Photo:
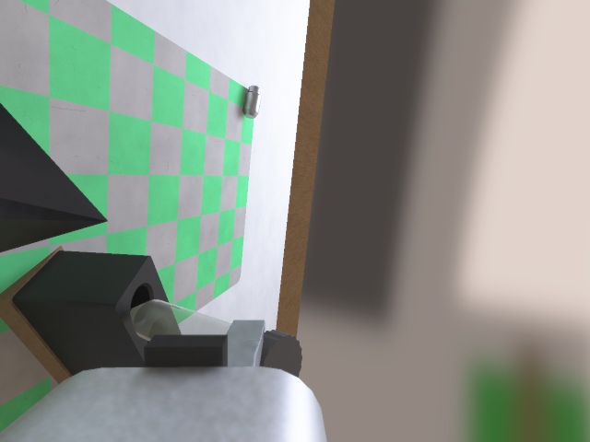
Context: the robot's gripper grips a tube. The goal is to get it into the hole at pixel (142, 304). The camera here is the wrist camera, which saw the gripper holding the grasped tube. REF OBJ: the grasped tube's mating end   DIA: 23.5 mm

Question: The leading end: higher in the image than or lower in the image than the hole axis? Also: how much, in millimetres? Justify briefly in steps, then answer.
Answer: Leading end at [134, 311], hole at [142, 304]
Gap along the axis ≈ 2.6 mm
Pushed straight in, it lands at [130, 311]
Its miss has a component of 8.4 px toward the bottom of the picture
Scale that way ≈ 1.57 px/mm
Offset = 8.4 / 1.57 = 5.4 mm
Answer: lower, 5.4 mm
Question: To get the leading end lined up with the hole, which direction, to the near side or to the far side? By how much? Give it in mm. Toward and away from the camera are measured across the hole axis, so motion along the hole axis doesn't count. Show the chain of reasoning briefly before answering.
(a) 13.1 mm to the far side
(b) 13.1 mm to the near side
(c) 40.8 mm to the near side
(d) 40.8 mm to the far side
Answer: Leading end at [134, 311], hole at [142, 304]
Gap along the axis ≈ 2.6 mm
Pushed straight in, it lands at [130, 311]
Its miss has a component of 10.6 px to the near side
Scale that way ≈ 0.81 px/mm
Offset = 10.6 / 0.81 = 13.1 mm
Answer: a
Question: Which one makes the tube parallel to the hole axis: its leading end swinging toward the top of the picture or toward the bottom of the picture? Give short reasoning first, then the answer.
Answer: Leading end at [134, 311]
50 mm back along its center line: [180, 330]
If it were straight, that would be at [208, 317]
The difference has a component of 13.1 px toward the bottom of the picture
At about 1.77 px/mm, that's 13.1 / 1.77 = 7.4 mm
Its rear end leans asin(7.4 / 50) = 9° that way, so its leading end points toward the top of the picture
Answer: down
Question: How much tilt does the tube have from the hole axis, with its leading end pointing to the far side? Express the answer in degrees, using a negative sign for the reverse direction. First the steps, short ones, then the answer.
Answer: If it were straight, the tube would be seen about 60° from end-on
It's seen about 32° from end-on
Its rear end leans 60 - 32 = 28° to the near side, so its leading end points to the far side
Answer: 28
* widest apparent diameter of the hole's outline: 38 px
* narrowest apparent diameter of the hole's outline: 19 px
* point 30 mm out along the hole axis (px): [184, 307]
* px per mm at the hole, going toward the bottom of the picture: 1.5
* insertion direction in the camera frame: [-0.99, -0.04, 0.12]
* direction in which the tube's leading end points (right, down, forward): [-0.80, -0.04, 0.60]
